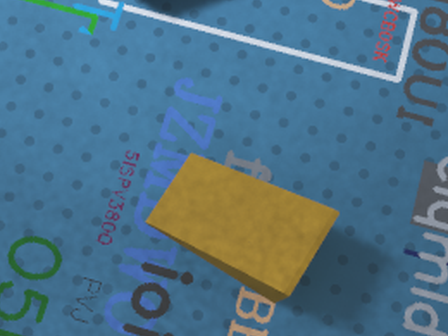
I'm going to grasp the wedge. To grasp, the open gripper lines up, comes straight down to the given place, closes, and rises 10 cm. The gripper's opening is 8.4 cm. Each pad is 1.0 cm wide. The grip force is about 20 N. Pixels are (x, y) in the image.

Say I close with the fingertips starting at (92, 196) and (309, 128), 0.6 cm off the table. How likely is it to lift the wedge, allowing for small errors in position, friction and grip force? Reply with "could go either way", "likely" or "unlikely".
unlikely
